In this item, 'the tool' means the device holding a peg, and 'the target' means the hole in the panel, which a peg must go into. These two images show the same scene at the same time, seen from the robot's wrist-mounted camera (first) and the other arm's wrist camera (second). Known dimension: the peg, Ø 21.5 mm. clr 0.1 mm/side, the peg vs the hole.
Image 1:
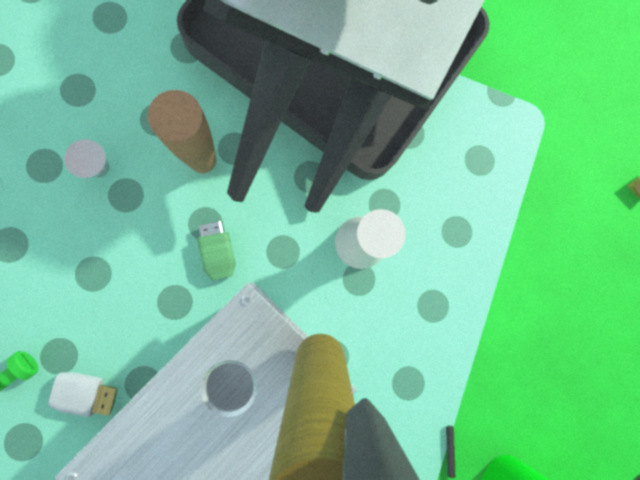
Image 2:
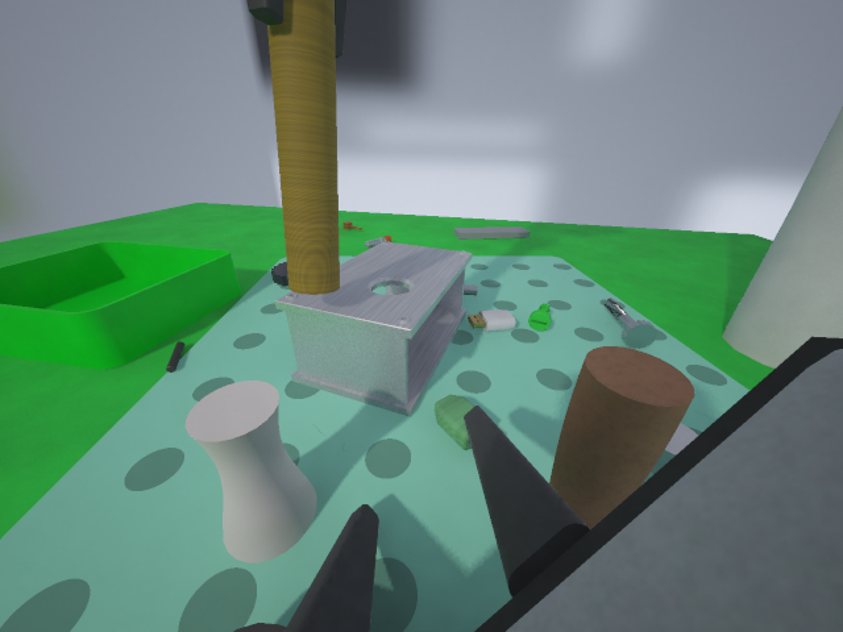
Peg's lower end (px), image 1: (320, 357)
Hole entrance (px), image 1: (229, 388)
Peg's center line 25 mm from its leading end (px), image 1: (320, 375)
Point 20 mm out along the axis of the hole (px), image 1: (224, 400)
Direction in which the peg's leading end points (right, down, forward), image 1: [0.00, 0.00, 1.00]
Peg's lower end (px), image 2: (315, 287)
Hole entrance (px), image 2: (391, 285)
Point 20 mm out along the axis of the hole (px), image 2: (390, 249)
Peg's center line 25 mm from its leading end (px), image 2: (312, 229)
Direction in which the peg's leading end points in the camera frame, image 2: [-0.08, 0.93, 0.37]
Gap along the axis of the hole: 11.2 mm
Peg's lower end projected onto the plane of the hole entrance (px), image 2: (318, 309)
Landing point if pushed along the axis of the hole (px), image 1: (318, 353)
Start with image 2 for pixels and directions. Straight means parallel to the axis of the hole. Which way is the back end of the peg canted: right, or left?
It's canted right.
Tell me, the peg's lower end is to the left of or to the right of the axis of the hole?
Left
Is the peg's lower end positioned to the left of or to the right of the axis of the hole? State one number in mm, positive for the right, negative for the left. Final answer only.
-36.4
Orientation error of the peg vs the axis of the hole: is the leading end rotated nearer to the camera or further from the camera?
Nearer
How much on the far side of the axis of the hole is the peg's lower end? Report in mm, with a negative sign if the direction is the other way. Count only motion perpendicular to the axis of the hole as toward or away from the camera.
-22.3
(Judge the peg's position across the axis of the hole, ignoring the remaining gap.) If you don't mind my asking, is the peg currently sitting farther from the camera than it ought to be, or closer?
closer
